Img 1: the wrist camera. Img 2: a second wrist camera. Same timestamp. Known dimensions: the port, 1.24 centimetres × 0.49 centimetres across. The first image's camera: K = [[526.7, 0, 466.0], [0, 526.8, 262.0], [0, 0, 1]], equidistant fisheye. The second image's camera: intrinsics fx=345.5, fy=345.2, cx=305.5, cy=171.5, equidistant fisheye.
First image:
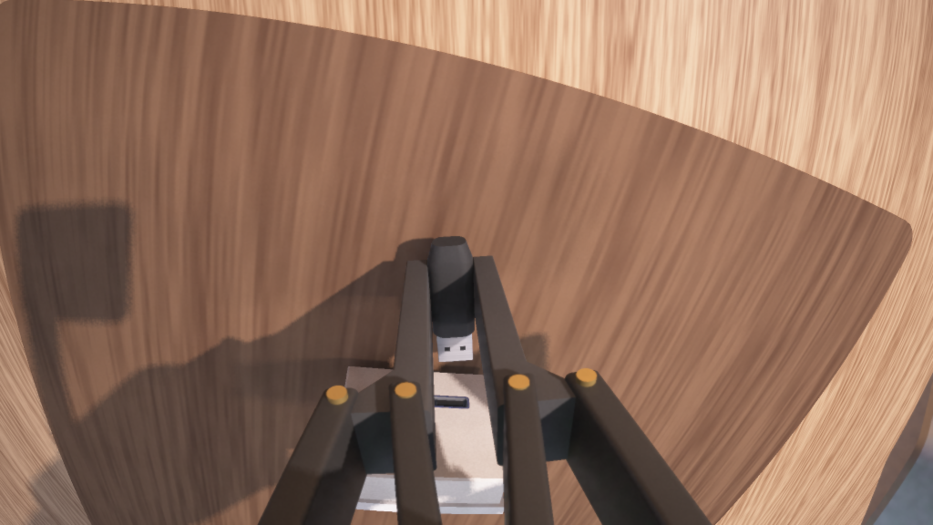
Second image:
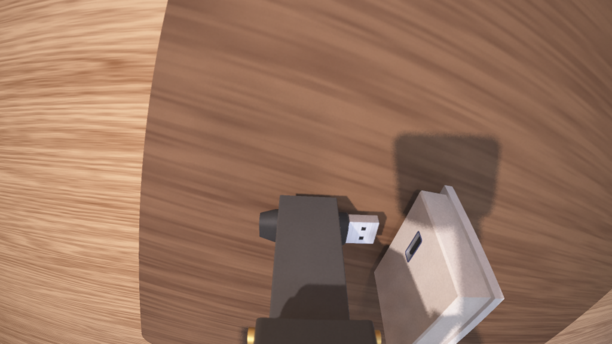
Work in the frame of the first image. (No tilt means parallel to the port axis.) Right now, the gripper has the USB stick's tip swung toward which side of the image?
Right
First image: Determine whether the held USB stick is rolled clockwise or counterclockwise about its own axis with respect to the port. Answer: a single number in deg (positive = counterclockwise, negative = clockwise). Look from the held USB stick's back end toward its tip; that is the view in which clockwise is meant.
0.0
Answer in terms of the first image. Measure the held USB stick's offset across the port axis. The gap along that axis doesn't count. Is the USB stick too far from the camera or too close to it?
Too far from the camera, by 6.6 mm.
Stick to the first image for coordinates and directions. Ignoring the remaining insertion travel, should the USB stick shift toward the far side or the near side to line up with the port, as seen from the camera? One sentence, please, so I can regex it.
It should shift toward the near side.
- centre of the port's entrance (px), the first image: [450, 402]
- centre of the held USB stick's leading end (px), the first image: [455, 357]
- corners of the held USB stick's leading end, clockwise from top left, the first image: [438, 354], [471, 352], [472, 360], [438, 362]
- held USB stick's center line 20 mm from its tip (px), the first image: [452, 310]
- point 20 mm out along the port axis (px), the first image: [457, 360]
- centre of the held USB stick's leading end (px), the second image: [375, 229]
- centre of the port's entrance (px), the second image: [413, 246]
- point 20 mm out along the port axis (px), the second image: [367, 241]
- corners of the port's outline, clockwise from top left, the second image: [418, 232], [421, 241], [408, 261], [405, 252]
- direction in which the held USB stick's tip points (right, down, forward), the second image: [1.00, 0.05, 0.04]
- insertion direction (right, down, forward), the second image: [0.97, 0.18, 0.14]
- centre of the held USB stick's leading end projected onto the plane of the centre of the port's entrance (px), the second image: [410, 234]
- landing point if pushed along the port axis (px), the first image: [450, 389]
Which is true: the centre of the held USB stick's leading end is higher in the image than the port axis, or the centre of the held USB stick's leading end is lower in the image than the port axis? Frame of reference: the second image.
higher
